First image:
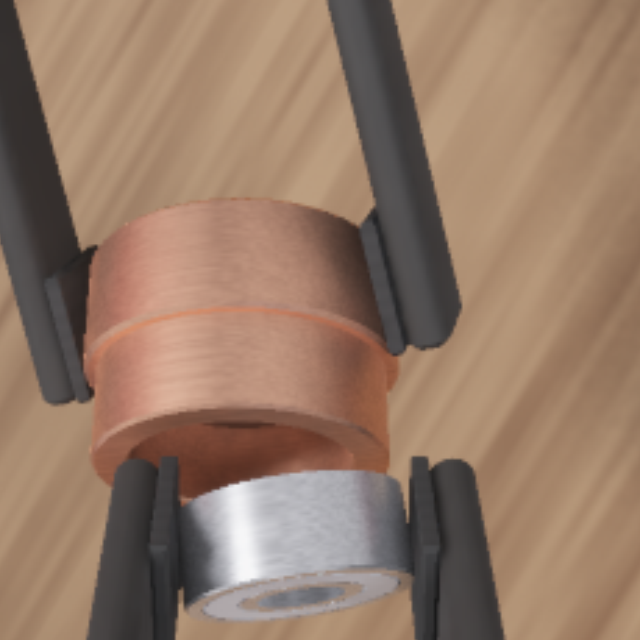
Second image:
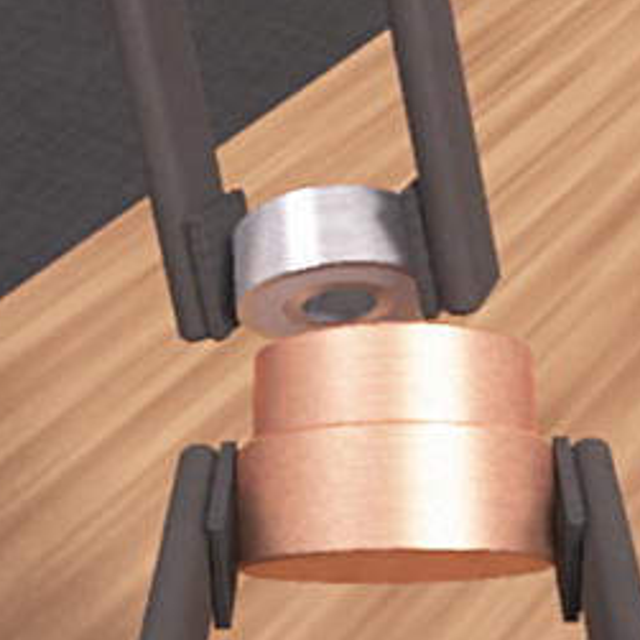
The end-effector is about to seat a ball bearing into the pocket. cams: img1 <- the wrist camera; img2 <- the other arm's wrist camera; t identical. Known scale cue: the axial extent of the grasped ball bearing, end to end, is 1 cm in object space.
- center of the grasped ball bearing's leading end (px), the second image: [339, 305]
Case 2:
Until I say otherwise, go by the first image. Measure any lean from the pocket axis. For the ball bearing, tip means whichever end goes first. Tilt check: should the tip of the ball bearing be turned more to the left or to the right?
right
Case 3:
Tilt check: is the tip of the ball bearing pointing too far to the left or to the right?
left
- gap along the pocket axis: 5.8 mm
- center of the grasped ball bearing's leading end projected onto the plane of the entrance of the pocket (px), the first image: [287, 452]
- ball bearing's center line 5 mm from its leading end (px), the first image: [294, 551]
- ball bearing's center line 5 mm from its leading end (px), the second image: [336, 267]
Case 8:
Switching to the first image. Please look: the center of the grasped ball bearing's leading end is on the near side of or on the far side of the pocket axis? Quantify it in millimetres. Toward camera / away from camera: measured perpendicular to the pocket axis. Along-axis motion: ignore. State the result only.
4.3 mm to the near side
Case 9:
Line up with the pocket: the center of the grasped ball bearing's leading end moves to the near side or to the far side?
far side
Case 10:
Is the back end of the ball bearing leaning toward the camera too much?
No
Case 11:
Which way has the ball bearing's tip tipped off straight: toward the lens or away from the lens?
Toward the lens, by 6°.
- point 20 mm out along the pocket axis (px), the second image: [391, 197]
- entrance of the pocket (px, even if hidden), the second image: [393, 357]
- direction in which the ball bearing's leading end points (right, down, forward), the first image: [-0.13, -0.87, 0.47]
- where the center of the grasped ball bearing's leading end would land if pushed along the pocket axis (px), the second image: [339, 353]
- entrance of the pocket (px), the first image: [240, 466]
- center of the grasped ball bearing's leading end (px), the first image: [288, 503]
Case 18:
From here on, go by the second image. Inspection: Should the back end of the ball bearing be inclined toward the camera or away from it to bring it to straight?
The back end should be inclined 9° toward the camera.
